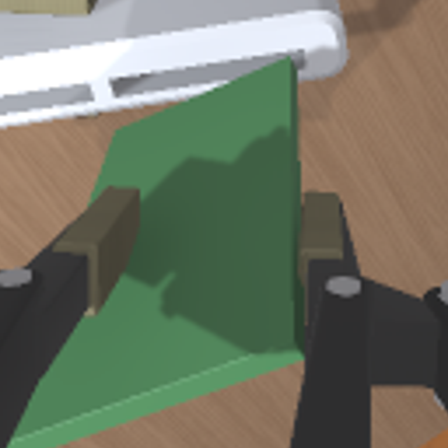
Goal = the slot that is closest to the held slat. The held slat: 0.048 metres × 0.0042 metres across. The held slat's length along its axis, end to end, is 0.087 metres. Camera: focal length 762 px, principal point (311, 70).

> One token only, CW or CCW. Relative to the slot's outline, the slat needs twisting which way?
CW
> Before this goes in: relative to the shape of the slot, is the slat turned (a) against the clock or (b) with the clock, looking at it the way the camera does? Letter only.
a
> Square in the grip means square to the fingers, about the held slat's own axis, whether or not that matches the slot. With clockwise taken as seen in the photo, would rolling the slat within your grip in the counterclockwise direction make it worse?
Yes
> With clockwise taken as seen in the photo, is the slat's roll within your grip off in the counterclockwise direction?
Yes
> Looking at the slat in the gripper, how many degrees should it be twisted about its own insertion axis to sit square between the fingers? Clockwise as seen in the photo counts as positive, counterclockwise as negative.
26°
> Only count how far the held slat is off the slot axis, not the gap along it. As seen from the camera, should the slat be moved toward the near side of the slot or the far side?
near
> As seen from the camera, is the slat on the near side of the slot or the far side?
far
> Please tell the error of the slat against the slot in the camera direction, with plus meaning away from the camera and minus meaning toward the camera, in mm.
+3.3 mm
